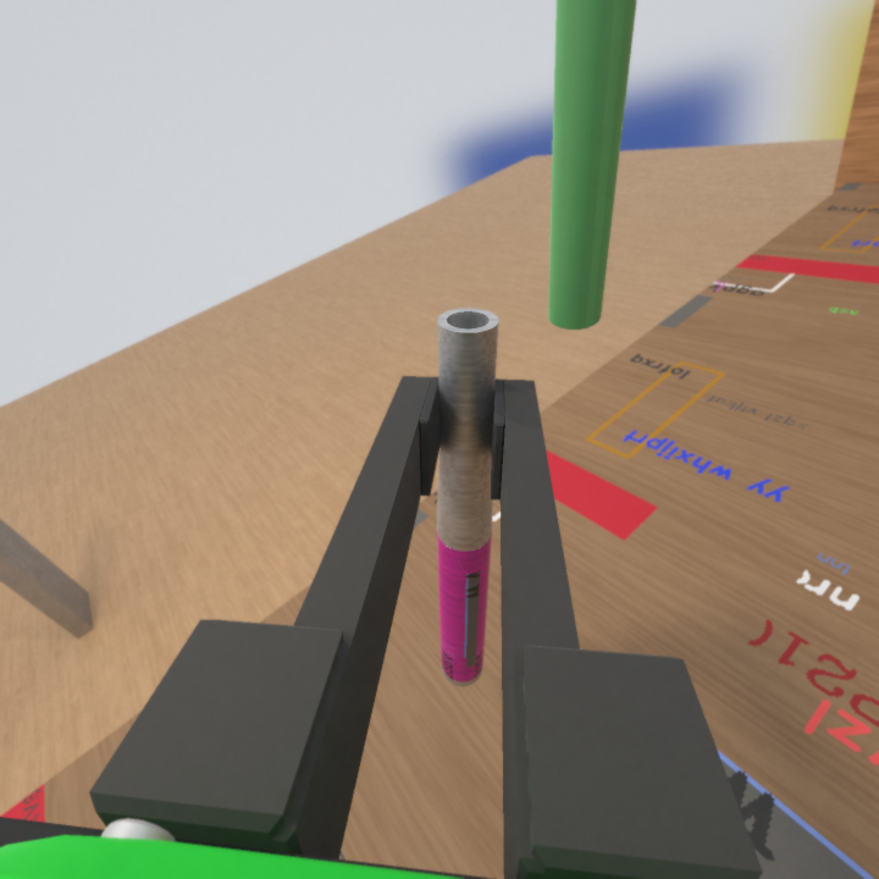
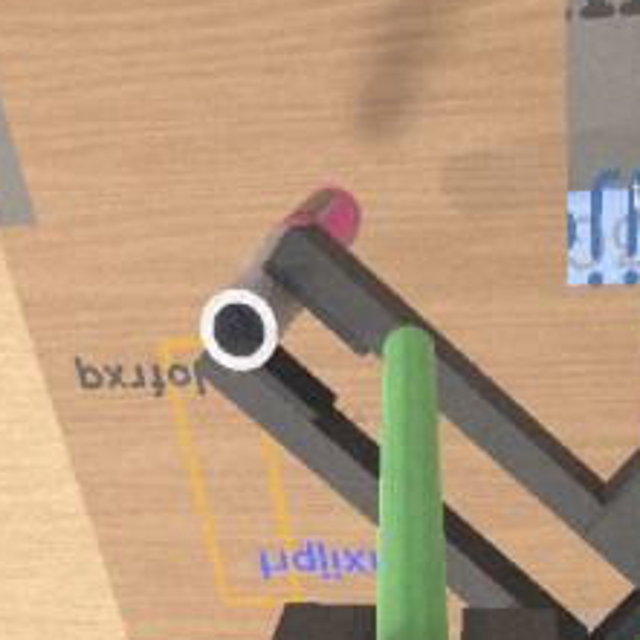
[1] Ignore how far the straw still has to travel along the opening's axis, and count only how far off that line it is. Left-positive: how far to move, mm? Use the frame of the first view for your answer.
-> 22 mm
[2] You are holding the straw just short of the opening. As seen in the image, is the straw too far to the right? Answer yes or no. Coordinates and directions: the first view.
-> Yes
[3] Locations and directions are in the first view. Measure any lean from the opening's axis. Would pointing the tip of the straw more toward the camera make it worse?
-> No
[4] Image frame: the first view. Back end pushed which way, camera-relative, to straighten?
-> Away from the camera.
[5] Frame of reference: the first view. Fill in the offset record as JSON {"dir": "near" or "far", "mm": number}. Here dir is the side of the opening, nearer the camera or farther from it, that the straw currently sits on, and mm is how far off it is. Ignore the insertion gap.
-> {"dir": "near", "mm": 25}
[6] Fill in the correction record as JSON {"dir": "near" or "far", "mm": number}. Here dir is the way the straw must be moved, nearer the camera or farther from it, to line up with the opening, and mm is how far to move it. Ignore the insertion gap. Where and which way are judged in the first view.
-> {"dir": "far", "mm": 25}
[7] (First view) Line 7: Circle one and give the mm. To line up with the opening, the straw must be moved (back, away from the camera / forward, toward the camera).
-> Back, away from the camera, 25 mm
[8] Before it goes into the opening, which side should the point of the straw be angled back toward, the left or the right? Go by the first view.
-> It should be angled back toward the left.
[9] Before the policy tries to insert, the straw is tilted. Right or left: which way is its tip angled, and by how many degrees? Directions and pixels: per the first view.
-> Right, 5.3 degrees
